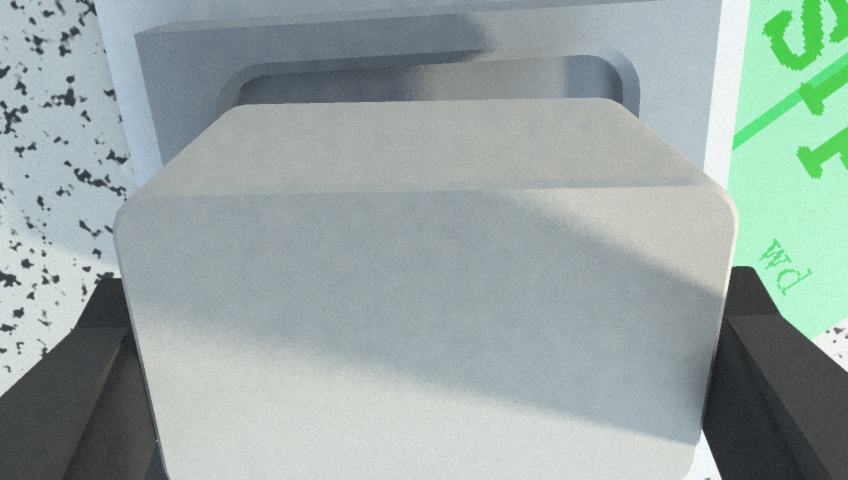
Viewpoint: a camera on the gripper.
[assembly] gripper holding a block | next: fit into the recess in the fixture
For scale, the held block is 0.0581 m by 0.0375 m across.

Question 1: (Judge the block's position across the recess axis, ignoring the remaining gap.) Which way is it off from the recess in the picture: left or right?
Left
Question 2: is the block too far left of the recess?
yes
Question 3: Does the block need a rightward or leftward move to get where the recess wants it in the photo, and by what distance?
Rightward, 1.5 mm
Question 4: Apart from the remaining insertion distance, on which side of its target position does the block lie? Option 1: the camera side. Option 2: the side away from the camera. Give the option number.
2
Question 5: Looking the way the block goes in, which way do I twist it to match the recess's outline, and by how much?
Counterclockwise, 2°
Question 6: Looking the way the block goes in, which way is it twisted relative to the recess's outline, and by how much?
Clockwise, 2°
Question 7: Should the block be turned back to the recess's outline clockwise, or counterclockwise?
counterclockwise
